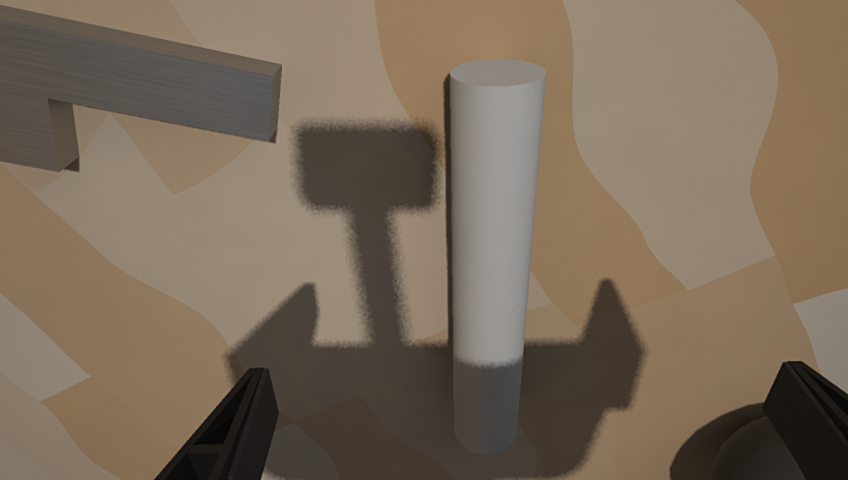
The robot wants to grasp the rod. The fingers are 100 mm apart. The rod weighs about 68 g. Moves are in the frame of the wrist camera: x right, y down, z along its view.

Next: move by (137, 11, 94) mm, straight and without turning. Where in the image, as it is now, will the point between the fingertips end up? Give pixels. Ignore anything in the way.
(846, 350)

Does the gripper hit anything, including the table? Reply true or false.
false
